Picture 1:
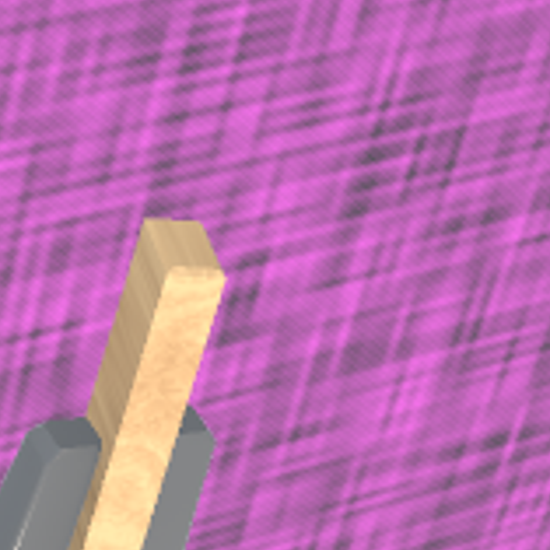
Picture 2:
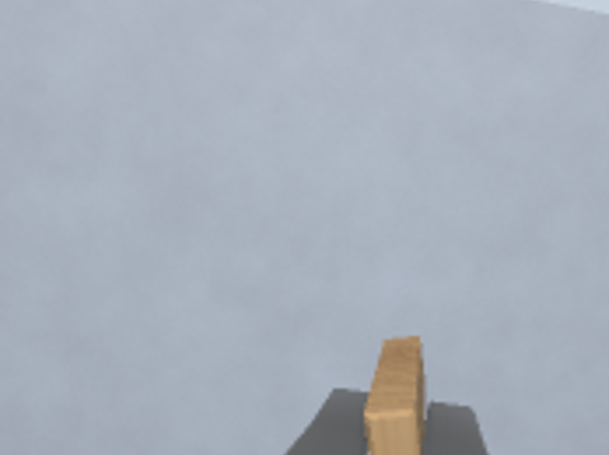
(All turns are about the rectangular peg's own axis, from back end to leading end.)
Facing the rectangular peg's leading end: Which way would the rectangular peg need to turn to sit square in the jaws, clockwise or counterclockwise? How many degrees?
counterclockwise, 14°
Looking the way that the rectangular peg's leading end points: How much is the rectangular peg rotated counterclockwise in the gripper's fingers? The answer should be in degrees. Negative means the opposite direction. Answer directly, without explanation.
14
